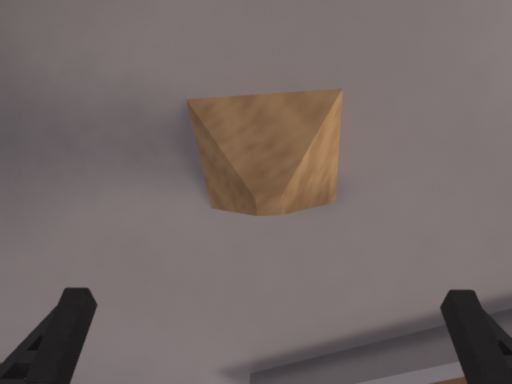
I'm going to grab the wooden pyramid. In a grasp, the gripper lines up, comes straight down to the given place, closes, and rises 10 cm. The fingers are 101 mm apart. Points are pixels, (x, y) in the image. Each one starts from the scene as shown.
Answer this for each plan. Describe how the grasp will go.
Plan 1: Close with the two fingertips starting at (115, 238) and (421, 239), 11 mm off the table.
The fingers miss it, and close on air.
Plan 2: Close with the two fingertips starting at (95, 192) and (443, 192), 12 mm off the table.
It slips out of the fingers as they lift.
